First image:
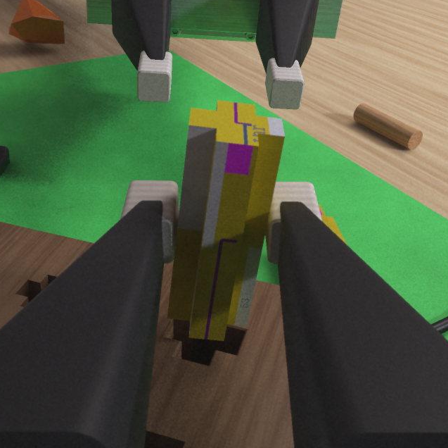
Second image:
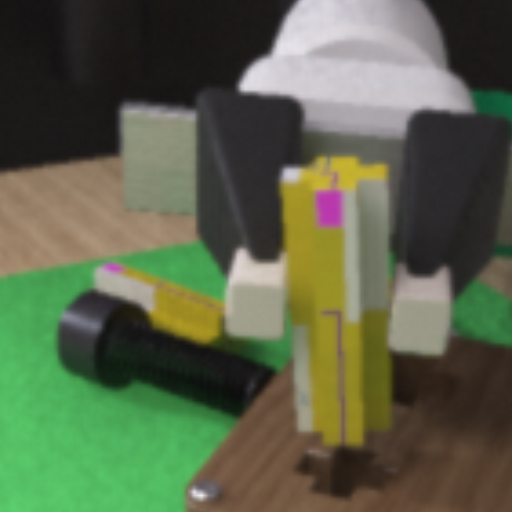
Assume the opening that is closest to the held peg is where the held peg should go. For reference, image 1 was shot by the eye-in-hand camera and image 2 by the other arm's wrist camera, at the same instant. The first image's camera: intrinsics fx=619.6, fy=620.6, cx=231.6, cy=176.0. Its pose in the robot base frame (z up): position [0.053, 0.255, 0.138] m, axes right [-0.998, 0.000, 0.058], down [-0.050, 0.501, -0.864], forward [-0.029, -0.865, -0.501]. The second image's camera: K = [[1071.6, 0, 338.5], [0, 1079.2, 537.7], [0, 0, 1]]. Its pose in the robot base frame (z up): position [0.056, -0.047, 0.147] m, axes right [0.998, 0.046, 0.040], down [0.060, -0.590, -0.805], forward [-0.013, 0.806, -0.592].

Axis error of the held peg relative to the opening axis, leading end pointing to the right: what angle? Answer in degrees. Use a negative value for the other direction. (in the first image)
-4

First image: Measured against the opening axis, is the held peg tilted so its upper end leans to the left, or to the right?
Right

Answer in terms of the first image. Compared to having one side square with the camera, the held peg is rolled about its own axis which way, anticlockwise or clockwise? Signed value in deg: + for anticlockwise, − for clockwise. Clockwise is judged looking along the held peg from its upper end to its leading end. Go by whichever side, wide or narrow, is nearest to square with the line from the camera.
5

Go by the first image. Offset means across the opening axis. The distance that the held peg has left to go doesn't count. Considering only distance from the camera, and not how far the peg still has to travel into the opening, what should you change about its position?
Move it farther from the camera

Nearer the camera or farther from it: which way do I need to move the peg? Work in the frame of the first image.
Farther from it.

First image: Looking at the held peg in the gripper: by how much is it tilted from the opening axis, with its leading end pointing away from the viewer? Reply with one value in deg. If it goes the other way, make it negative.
0

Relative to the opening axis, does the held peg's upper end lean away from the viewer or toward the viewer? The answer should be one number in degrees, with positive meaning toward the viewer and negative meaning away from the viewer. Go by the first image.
0

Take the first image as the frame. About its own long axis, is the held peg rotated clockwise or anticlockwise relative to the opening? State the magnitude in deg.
Anticlockwise, 16°

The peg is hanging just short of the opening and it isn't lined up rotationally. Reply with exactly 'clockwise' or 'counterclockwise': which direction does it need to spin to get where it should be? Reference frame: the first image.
clockwise
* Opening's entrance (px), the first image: (204, 332)
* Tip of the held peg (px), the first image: (207, 310)
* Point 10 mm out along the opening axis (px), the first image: (205, 301)
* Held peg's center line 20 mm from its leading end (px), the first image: (218, 242)
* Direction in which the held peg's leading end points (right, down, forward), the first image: [-0.14, 0.85, 0.50]
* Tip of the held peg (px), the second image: (344, 420)
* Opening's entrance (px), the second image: (344, 470)
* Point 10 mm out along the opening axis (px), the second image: (347, 428)
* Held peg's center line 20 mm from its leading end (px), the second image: (341, 329)
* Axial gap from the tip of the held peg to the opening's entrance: 10.0 mm
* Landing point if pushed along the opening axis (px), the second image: (342, 462)
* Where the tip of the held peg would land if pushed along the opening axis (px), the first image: (206, 341)
